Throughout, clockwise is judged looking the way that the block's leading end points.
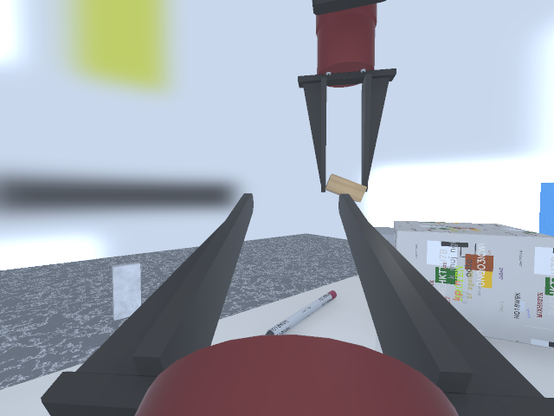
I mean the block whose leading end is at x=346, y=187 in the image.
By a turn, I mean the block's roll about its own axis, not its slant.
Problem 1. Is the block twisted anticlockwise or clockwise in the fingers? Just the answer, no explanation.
Anticlockwise
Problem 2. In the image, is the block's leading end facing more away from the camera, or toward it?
Toward
